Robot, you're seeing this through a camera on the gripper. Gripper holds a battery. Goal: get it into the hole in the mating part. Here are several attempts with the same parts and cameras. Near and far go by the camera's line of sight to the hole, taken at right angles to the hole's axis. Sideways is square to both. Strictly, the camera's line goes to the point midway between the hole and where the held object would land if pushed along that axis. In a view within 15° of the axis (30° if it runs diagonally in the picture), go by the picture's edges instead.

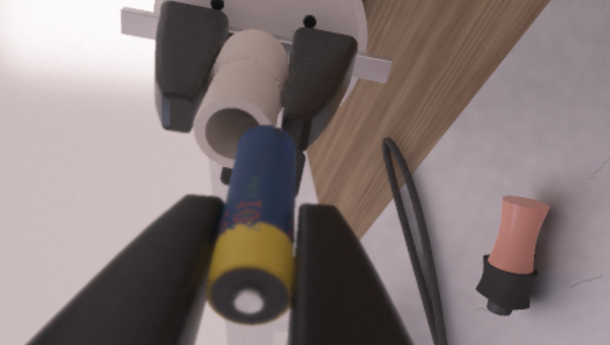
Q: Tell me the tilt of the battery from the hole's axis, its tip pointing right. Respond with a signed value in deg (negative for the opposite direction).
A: -1
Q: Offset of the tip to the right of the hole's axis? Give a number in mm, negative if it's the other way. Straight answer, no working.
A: 9
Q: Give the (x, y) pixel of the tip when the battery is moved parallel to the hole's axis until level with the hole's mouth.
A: (269, 135)
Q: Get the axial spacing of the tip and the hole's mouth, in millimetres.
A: 8 mm

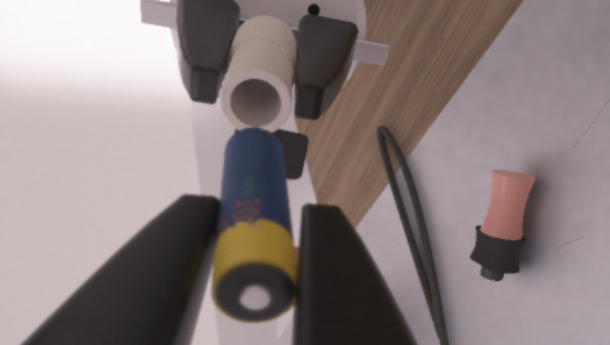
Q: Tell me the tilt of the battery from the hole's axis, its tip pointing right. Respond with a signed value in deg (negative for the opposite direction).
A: -4
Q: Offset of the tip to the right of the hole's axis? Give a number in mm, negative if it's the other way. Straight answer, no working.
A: 2
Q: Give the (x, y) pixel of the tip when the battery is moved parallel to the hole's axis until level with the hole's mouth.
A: (261, 107)
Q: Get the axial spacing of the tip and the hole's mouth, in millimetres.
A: 28 mm

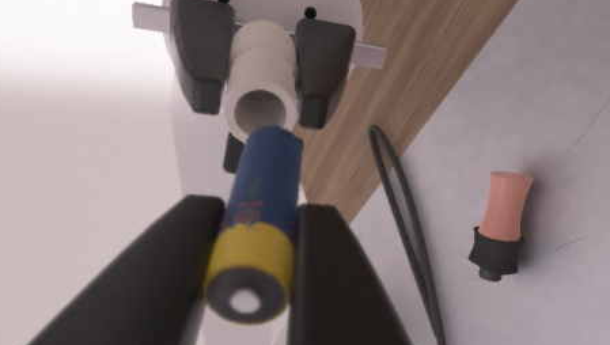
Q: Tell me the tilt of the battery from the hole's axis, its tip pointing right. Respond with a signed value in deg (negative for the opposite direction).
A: 5
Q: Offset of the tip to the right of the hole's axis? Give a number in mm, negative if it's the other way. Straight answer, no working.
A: 4
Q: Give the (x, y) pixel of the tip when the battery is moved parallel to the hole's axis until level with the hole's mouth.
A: (273, 111)
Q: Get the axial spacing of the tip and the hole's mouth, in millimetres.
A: 23 mm

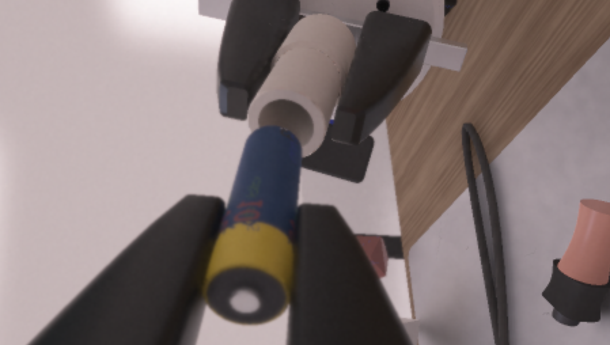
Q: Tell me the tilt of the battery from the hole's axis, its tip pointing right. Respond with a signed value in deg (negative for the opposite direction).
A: -7
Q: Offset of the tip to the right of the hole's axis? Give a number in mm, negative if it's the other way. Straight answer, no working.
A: 0
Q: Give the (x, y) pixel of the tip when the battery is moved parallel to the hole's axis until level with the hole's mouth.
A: (283, 130)
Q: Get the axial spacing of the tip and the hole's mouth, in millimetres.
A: 10 mm

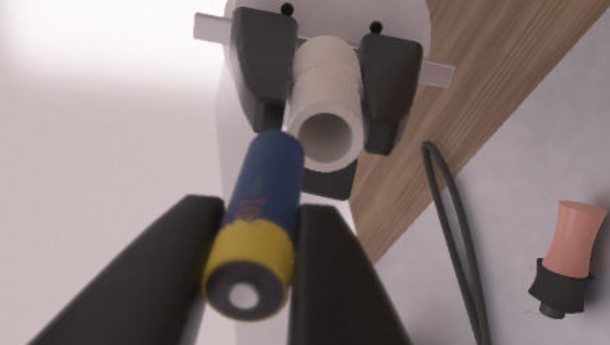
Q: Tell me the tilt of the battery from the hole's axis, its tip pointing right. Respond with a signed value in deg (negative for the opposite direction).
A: 1
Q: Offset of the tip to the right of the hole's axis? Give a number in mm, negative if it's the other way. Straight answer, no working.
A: -12
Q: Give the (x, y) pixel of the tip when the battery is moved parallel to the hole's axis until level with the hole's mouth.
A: (279, 136)
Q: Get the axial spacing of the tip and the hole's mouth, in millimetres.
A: 11 mm

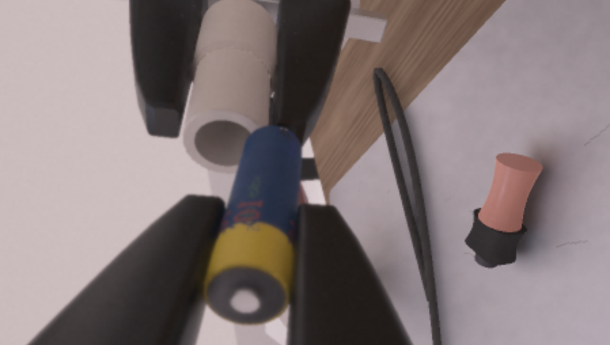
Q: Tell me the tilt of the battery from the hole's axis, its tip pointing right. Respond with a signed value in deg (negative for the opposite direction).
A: 5
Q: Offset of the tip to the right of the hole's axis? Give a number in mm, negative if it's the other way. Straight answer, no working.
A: 12
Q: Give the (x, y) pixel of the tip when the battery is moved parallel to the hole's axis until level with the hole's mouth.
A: (273, 144)
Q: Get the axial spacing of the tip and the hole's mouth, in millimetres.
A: 2 mm

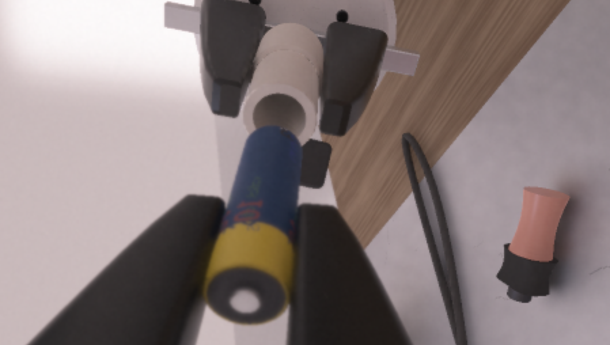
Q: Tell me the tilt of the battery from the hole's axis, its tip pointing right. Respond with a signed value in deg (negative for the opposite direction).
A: 0
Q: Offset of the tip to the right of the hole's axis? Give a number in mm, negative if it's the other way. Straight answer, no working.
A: 0
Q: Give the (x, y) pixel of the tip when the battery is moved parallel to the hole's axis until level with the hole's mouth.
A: (279, 118)
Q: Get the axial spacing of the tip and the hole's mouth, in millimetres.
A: 19 mm
